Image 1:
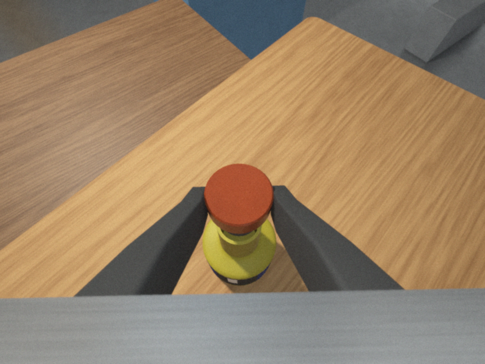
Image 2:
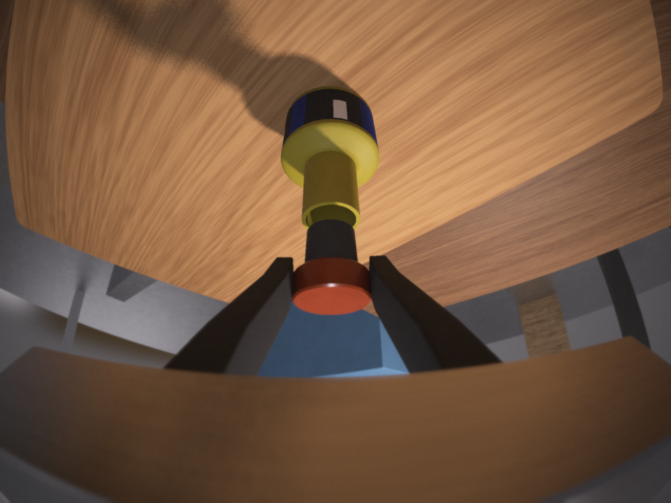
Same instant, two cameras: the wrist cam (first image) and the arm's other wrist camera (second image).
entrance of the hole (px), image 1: [239, 221]
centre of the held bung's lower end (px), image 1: [239, 217]
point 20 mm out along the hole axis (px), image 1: [238, 211]
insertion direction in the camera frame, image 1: [0.00, 0.46, 0.89]
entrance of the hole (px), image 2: [331, 220]
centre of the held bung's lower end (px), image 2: [330, 233]
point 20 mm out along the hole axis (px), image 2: [331, 250]
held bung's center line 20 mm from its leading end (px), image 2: [331, 265]
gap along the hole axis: 8.8 mm
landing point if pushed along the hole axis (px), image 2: [330, 220]
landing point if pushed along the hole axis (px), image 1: [239, 221]

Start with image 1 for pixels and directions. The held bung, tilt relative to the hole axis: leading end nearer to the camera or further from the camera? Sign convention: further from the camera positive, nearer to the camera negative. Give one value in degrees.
0.0

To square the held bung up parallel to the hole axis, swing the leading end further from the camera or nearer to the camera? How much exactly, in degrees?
0.0°

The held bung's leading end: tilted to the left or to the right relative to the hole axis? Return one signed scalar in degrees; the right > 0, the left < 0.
0.0

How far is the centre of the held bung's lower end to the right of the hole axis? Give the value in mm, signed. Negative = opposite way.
+0.2

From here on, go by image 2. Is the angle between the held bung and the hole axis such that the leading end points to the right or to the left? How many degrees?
0.0°
